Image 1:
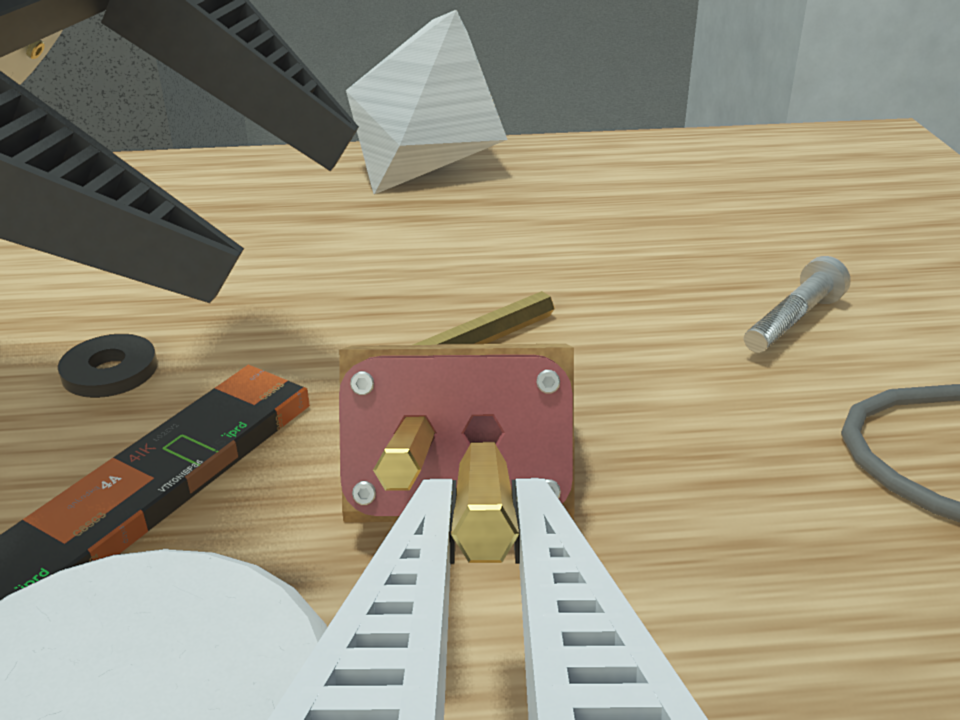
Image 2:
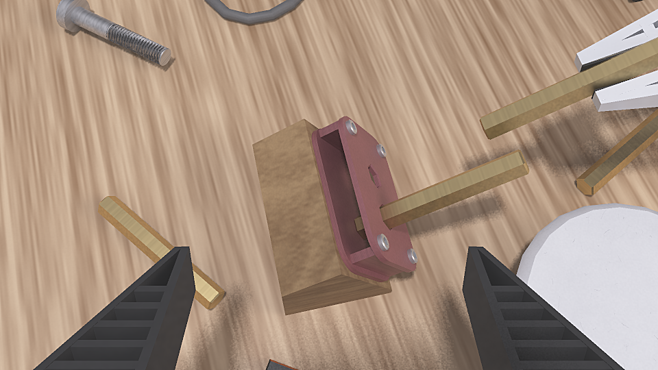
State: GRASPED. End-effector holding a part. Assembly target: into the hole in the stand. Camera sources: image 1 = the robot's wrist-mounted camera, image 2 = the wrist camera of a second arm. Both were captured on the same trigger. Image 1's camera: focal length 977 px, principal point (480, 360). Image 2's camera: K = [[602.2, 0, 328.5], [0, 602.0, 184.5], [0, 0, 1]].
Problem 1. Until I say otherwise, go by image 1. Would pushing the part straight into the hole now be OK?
Yes. It's lined up and straight, so guide it straight in.
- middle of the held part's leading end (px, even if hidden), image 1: (483, 462)
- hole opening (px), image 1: (483, 433)
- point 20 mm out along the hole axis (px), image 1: (483, 446)
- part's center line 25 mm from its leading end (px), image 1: (483, 486)
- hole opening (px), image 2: (374, 176)
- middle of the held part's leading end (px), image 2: (484, 128)
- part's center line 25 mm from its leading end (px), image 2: (561, 94)
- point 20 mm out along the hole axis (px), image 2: (427, 153)
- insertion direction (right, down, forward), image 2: [-0.85, 0.38, 0.37]
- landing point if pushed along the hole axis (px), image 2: (374, 176)
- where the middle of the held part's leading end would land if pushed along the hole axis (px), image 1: (482, 433)
